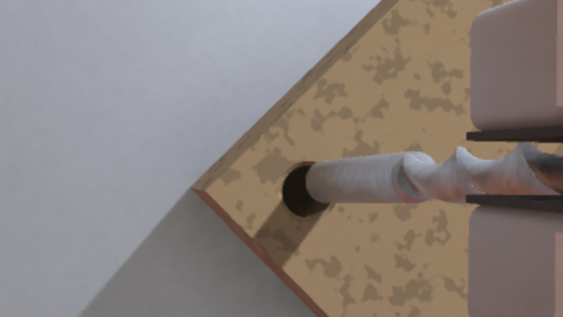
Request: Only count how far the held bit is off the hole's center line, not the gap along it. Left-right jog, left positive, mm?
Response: 2.1 mm
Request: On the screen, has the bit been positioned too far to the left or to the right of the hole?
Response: It has been positioned too far to the right.
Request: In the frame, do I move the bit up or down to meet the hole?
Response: down
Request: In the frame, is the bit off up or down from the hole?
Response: up
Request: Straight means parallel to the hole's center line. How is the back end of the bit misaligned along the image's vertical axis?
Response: Tilted up
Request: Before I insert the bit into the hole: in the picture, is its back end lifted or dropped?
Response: Lifted
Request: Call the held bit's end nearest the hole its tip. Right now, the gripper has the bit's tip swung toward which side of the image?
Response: Left
